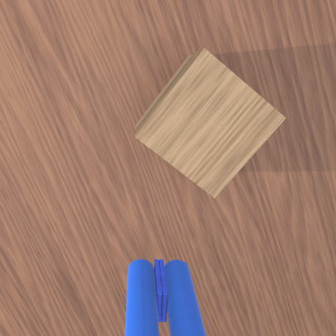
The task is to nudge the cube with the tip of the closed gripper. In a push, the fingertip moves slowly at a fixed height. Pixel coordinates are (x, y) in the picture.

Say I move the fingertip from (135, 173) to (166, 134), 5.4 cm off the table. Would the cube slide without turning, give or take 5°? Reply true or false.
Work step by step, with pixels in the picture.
In the picture, it goes mostly up.
The center of mass is at (200, 121). Projected to the push's height, it's at (208, 126).
The push's line passes left of the center of mass.
Pushing up, left of the center of mass, turns it clockwise.
Answer: false
